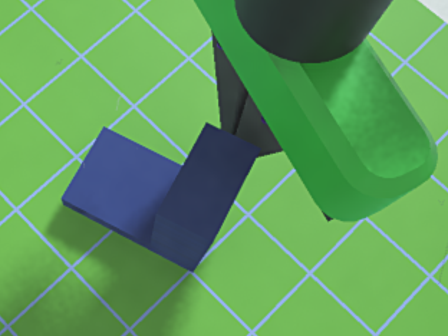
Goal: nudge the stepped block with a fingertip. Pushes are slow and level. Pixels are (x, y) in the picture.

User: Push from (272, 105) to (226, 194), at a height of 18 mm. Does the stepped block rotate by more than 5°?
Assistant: Yes

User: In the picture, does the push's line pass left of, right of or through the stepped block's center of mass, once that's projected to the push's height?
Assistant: Right of it

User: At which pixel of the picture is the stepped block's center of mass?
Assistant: (178, 200)
